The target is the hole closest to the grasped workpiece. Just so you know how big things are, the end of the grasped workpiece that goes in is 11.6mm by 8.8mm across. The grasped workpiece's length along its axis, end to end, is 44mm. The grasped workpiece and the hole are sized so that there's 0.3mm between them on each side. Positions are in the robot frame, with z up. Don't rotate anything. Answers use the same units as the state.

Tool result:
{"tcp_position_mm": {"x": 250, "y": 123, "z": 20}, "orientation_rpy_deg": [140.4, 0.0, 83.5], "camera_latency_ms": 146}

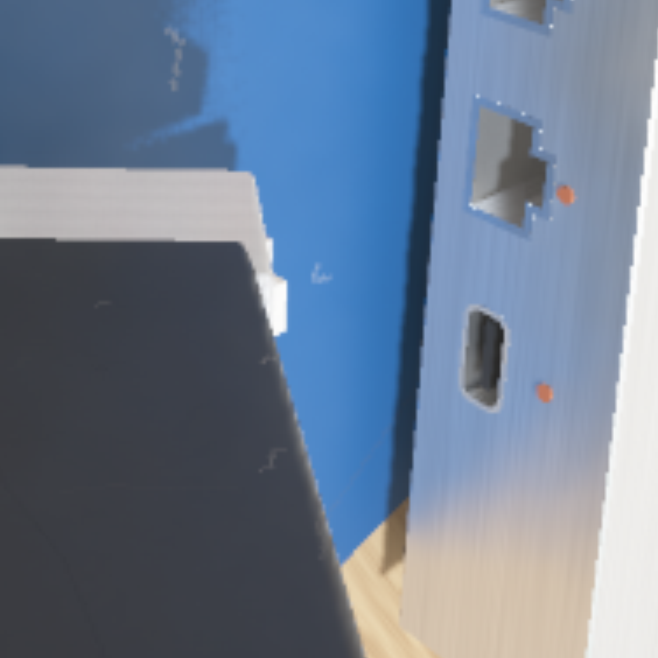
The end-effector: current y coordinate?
123

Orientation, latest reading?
[140.4, 0.0, 83.5]
